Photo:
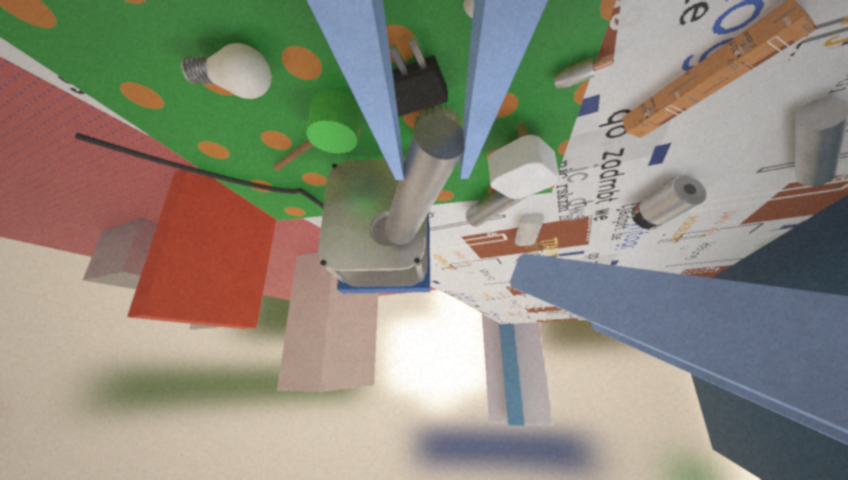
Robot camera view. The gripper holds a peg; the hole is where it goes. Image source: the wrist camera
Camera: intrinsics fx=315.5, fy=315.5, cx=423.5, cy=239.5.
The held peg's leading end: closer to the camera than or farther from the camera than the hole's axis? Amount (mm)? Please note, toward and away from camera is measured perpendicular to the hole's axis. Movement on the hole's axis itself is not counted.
closer, 7.3 mm
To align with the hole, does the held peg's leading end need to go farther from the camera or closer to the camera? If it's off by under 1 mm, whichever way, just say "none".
farther
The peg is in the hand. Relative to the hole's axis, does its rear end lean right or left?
right
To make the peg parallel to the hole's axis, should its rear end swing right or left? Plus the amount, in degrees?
left, 15°
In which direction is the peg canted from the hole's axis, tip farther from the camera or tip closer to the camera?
farther
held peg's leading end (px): (400, 229)
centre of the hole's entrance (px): (387, 228)
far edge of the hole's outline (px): (382, 214)
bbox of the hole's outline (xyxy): [371, 213, 404, 244]
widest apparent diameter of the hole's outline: 34 px
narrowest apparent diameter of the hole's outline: 30 px
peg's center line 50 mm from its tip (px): (413, 199)
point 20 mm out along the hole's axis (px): (383, 217)
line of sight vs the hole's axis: 25°
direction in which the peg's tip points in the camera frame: [-0.23, 0.34, 0.91]
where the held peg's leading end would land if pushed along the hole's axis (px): (401, 232)
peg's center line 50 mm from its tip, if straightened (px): (390, 197)
